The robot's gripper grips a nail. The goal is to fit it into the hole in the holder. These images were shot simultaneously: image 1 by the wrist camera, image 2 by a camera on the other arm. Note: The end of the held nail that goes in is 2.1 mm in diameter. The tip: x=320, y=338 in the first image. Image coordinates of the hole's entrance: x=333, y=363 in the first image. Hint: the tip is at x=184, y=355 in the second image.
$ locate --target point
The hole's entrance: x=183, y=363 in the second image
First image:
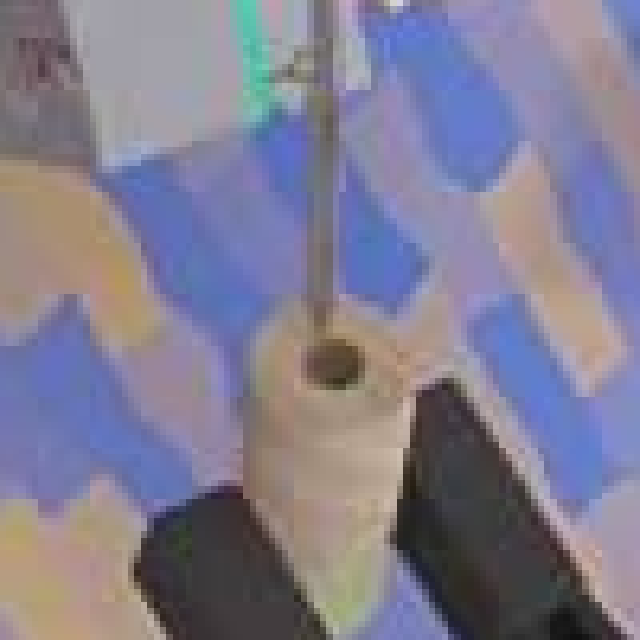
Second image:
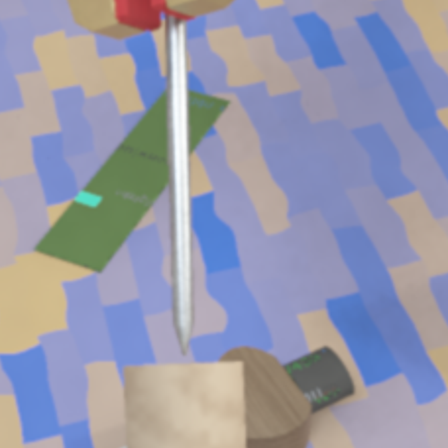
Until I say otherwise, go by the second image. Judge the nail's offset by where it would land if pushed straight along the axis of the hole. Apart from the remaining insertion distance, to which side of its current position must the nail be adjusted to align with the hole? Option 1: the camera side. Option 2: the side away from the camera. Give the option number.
1

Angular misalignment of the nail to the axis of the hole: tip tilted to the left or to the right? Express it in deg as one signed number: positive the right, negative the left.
-1

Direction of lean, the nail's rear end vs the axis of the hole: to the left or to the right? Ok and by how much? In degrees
1° right

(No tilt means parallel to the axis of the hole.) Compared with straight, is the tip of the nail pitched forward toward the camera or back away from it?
The tip is pitched forward toward the camera.

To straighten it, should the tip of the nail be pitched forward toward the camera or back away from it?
The tip should be pitched back away from the camera.
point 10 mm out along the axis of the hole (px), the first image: x=344, y=267
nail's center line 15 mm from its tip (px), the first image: x=324, y=173
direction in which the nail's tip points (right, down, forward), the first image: [0.02, 0.58, 0.81]
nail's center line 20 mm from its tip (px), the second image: x=179, y=154
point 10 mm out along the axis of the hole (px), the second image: x=178, y=259
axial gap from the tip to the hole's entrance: 0.8 mm
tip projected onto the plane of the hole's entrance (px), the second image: x=184, y=363
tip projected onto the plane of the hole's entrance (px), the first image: x=319, y=346

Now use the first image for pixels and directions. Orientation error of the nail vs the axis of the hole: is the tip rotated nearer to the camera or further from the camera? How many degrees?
5° nearer

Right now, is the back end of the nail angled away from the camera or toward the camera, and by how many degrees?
Away from the camera, 5 degrees
